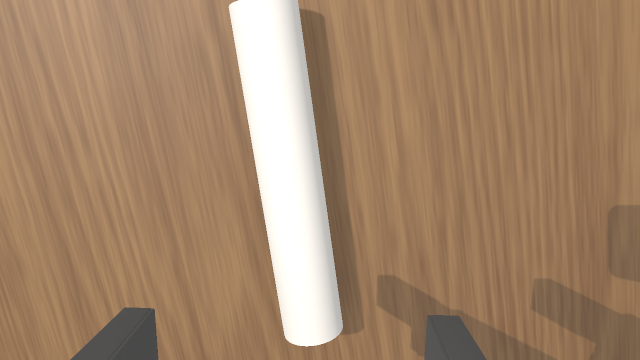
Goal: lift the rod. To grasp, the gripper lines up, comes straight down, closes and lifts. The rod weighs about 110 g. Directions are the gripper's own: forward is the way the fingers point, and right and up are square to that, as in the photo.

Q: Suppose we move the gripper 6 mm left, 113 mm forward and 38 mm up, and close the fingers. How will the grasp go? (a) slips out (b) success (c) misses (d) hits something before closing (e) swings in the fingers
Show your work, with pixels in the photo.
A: Open fingertips: [232, 137] and [369, 138]
Their height above the table: 8 mm
Way in: clear.
The fingers overlap it by 23 mm from their tips.
Width at the pads: 31 mm
Once gripped, the pads press on it about 5° from head-on.
Weight: about 110 g
Center of mass: [290, 178], 19 mm horizontally from the middle of where it's gripped
The pads can hold that.
Answer: b

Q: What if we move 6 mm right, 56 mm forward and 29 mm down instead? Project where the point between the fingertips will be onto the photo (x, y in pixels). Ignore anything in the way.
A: [320, 326]

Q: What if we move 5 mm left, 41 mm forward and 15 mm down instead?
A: [286, 311]

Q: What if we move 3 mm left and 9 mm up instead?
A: [276, 309]

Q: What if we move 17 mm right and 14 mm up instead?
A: [359, 291]

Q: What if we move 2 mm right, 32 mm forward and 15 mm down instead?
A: [304, 326]

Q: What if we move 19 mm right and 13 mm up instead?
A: [369, 293]
